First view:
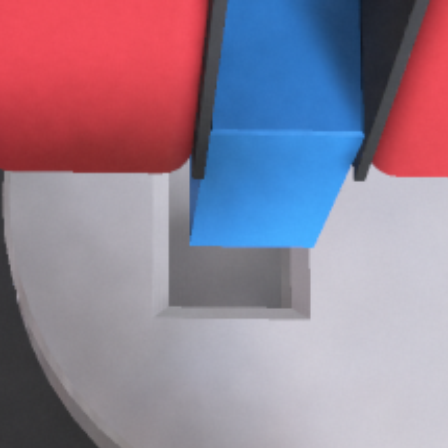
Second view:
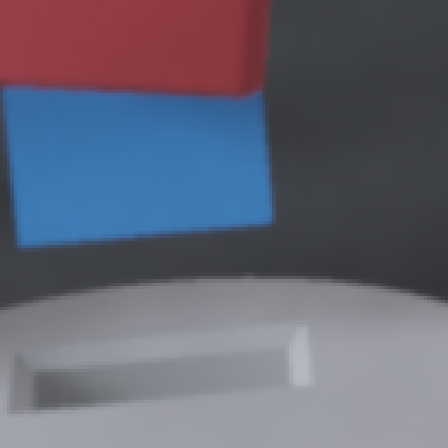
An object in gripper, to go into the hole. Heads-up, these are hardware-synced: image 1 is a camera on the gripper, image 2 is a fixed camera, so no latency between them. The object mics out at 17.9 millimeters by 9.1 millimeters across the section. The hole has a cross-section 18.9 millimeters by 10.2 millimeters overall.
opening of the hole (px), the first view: (231, 191)
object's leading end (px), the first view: (250, 131)
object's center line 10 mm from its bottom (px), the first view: (266, 68)
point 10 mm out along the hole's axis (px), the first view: (243, 142)
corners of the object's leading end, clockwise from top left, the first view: (189, 17), (310, 19), (313, 248), (189, 246)
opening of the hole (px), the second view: (160, 366)
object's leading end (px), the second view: (147, 216)
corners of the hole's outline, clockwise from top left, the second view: (32, 354), (287, 329), (292, 379), (27, 405)
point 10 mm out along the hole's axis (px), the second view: (148, 237)
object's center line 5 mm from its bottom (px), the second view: (141, 150)
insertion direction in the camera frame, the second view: [0.06, 0.97, 0.26]
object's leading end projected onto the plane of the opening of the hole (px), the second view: (161, 368)
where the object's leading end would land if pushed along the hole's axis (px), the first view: (235, 190)
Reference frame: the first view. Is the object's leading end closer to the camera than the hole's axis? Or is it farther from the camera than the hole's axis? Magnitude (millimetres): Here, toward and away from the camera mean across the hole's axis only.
0.2 mm farther
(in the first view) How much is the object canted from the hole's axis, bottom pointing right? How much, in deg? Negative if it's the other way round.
0
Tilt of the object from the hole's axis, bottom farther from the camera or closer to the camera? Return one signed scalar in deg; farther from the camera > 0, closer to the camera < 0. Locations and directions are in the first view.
0
